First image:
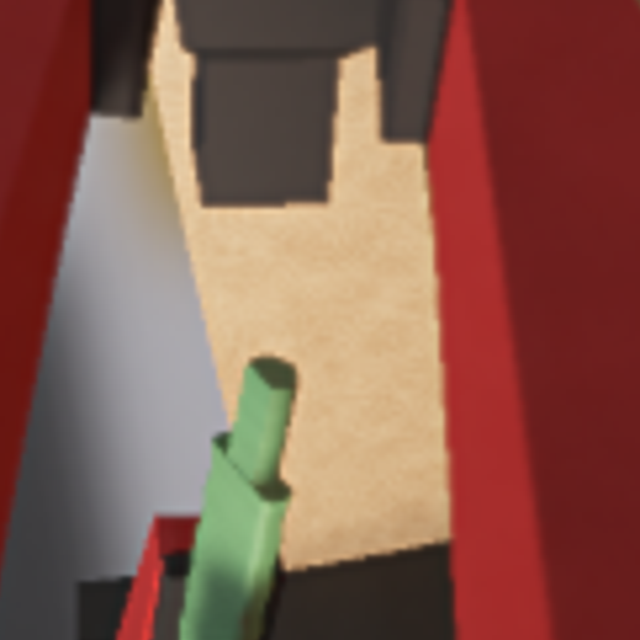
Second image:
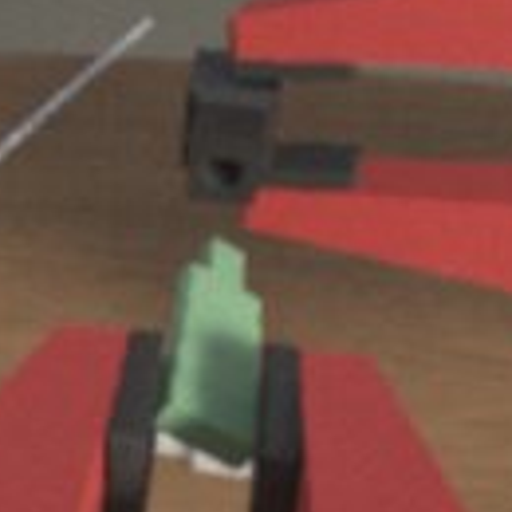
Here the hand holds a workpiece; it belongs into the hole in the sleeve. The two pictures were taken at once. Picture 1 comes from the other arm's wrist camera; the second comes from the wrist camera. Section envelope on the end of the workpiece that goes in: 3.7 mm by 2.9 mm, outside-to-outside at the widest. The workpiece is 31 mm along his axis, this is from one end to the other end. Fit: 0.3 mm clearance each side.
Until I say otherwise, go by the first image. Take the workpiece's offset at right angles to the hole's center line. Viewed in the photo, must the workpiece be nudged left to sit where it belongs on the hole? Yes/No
Yes

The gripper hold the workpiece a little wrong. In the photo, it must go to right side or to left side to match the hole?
Left side

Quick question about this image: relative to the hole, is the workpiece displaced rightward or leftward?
It's displaced rightward.

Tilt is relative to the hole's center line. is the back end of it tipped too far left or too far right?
left

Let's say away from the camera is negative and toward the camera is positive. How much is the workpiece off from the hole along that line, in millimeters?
+0.7 mm

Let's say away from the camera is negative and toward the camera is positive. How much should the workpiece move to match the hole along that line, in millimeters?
-0.7 mm
